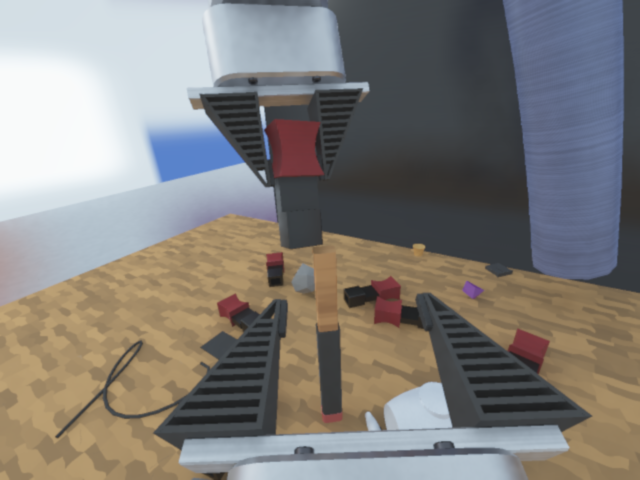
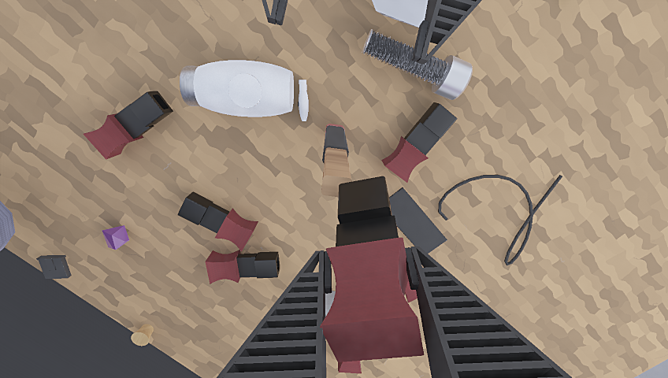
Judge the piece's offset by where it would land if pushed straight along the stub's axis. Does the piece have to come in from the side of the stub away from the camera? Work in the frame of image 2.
Yes
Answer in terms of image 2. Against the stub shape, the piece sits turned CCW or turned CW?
CCW
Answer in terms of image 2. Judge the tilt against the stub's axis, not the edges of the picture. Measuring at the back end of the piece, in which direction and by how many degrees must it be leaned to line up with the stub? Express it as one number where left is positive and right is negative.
-5.2°
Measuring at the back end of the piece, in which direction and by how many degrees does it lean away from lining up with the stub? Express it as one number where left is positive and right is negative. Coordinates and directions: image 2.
+5.2°
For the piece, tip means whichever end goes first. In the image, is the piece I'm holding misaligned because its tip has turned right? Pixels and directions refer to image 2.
Yes
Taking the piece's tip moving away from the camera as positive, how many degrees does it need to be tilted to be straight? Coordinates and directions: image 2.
16.8°
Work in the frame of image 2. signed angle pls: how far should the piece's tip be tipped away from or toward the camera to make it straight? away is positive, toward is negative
+16.8°
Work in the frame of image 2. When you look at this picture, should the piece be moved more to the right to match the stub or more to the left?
left
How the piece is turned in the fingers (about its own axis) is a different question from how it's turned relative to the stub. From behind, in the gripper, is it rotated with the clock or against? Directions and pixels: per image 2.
against
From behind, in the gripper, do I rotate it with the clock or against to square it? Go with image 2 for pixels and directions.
with
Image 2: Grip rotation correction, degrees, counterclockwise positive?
-11.7°
